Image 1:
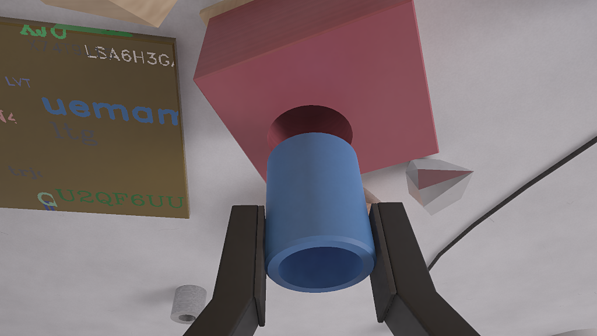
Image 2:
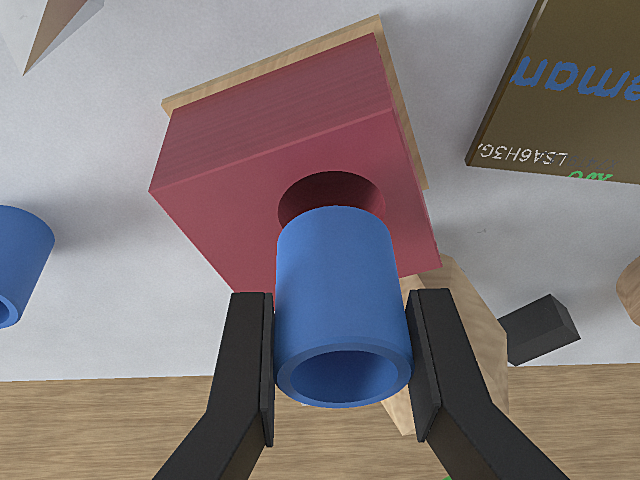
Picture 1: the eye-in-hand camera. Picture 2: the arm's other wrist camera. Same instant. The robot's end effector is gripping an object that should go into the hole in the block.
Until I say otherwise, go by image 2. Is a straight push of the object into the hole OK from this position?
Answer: Yes. It's lined up and straight, so slide it straight in.
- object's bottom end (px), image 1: [312, 166]
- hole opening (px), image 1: [310, 139]
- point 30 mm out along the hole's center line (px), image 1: [316, 220]
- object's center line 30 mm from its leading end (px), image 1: [320, 261]
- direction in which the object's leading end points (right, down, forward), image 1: [-0.04, -0.73, 0.68]
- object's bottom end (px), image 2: [334, 247]
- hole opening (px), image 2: [331, 213]
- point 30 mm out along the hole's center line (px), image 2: [339, 317]
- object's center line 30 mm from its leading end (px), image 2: [343, 368]
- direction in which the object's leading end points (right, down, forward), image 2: [-0.04, -0.72, 0.69]
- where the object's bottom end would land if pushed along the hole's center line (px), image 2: [331, 213]
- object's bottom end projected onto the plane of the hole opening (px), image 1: [310, 139]
